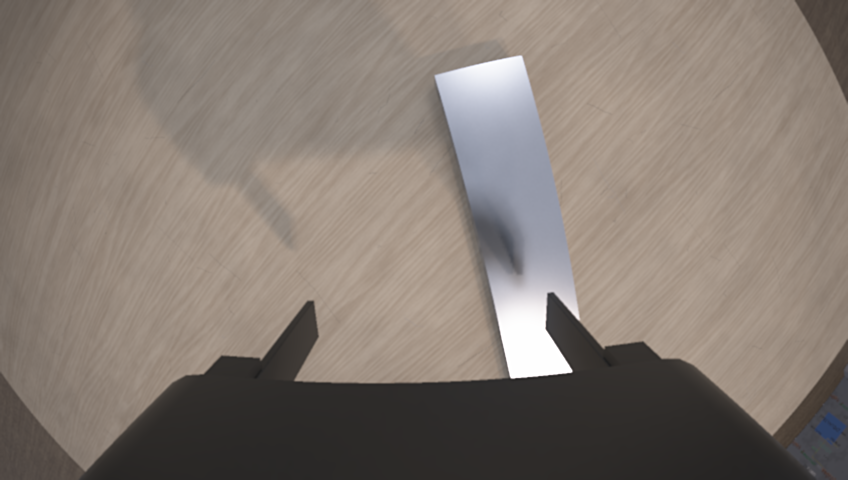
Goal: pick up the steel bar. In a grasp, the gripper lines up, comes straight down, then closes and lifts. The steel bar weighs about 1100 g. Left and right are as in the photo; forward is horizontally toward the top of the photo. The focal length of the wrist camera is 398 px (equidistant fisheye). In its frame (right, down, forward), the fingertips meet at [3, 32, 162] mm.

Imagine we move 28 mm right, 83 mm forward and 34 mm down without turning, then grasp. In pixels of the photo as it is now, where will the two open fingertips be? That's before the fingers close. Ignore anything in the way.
[387, 121] and [587, 120]

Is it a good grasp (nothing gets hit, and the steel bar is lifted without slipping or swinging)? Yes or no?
No
